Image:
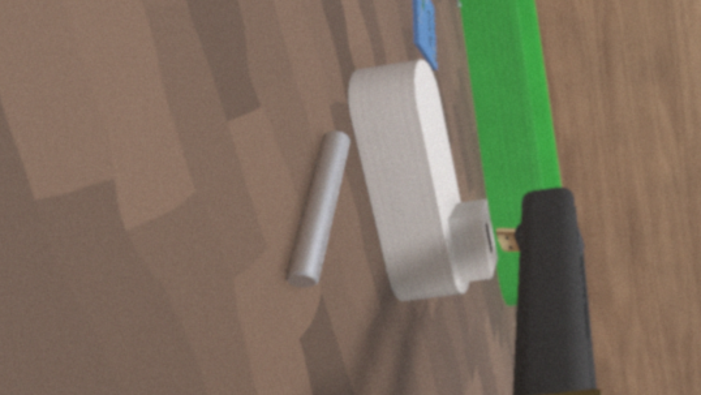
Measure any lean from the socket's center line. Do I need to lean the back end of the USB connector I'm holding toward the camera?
No.

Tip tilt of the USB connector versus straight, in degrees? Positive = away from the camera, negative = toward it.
+21°

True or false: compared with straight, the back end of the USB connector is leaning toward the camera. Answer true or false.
true

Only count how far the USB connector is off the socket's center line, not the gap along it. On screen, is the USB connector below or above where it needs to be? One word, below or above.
below

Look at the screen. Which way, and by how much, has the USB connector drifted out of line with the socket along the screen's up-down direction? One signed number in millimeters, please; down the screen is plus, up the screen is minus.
+1.0 mm

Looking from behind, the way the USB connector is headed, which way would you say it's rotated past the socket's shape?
Counterclockwise.

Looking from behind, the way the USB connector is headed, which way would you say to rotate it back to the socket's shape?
Clockwise.

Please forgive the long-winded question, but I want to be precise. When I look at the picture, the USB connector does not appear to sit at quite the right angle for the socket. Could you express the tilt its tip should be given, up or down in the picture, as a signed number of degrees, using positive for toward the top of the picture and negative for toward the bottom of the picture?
-8°
